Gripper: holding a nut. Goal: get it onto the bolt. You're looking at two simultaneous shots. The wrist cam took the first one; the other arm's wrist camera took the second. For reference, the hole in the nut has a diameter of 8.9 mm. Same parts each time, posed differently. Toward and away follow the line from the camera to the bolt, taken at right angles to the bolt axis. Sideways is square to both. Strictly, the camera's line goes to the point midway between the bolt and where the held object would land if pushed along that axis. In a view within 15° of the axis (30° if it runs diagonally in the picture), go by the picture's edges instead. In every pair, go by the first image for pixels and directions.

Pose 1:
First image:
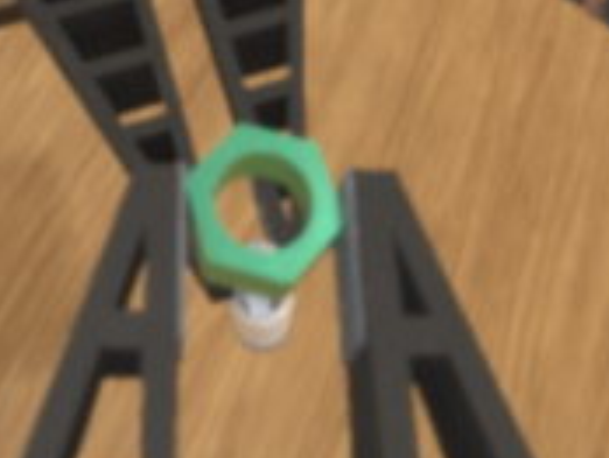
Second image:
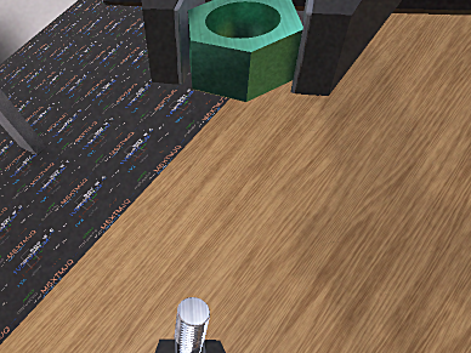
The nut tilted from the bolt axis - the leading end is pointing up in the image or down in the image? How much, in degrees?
7° down
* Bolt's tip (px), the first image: [259, 268]

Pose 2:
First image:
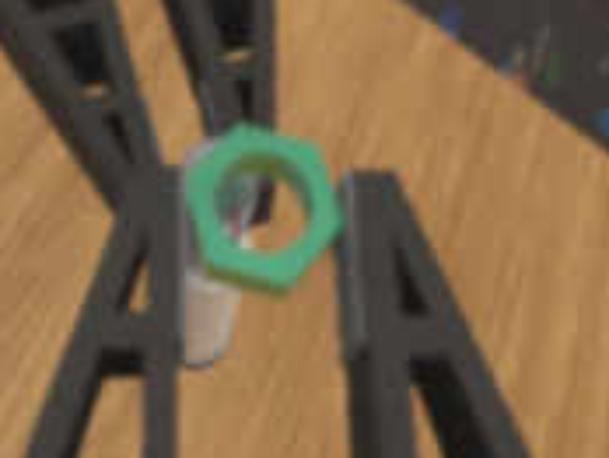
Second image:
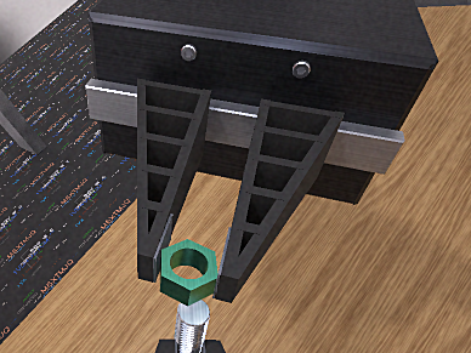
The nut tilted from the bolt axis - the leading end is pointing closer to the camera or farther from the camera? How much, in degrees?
2° farther
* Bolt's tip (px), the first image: [218, 173]

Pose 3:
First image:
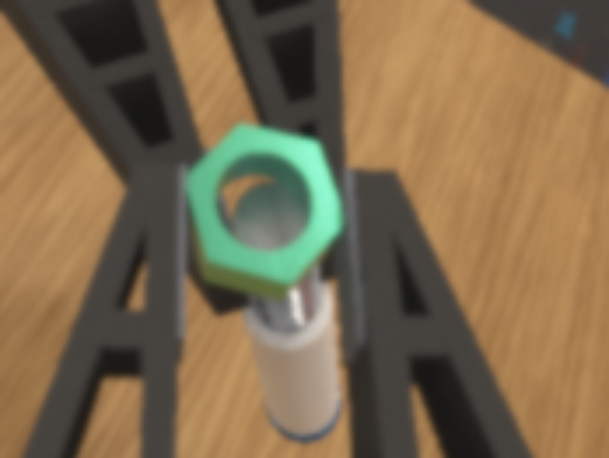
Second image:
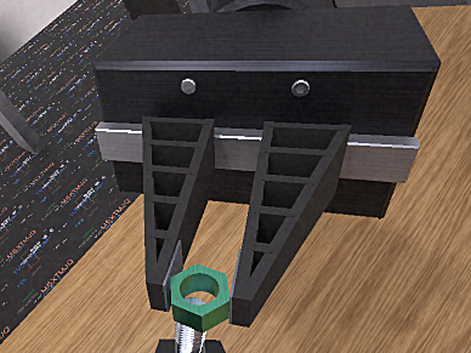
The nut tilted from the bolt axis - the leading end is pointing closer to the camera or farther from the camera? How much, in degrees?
5° farther
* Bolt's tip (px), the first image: [271, 219]

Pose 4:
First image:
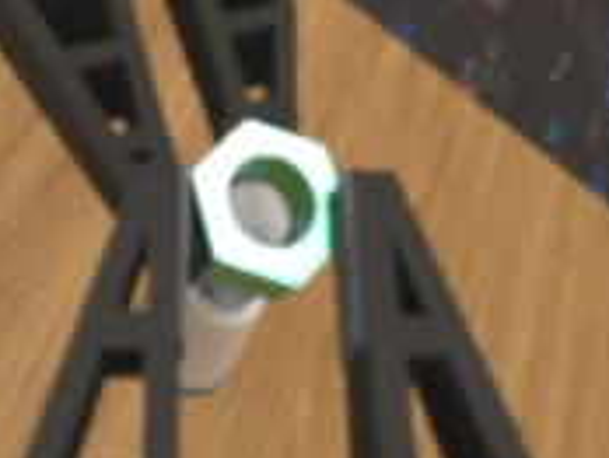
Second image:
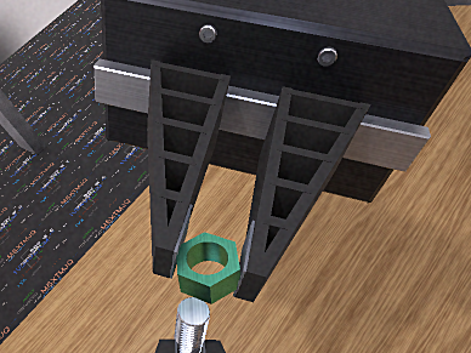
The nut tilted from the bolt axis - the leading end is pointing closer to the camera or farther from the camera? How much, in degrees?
4° closer
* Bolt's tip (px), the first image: [253, 217]

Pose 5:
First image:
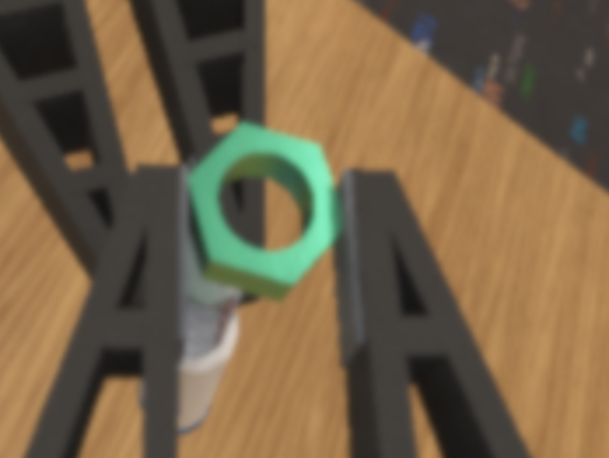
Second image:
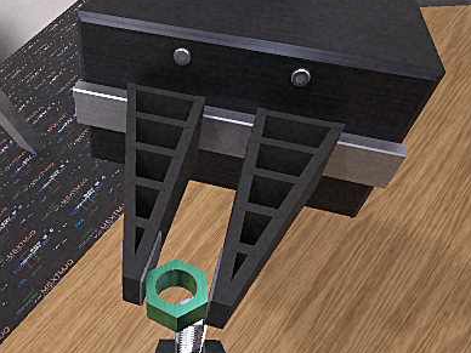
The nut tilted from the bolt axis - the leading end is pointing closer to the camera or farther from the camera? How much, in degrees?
1° closer
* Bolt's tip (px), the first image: [208, 264]
